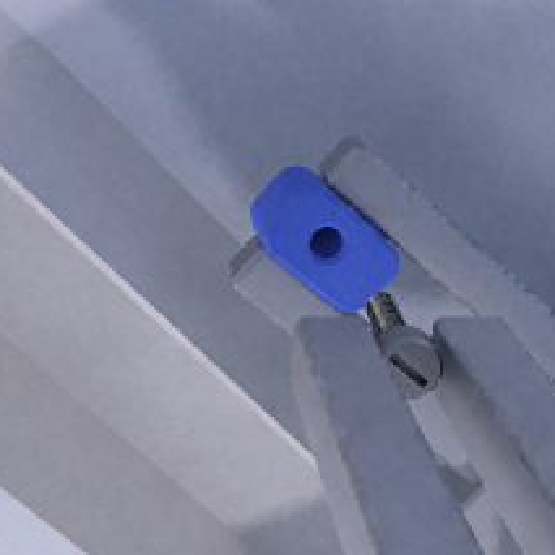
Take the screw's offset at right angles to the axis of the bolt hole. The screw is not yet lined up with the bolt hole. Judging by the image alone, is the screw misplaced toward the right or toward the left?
Toward the right
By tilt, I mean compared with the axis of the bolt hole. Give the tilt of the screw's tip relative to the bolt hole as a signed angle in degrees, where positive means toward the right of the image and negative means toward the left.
+8°
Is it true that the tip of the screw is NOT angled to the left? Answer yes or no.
yes
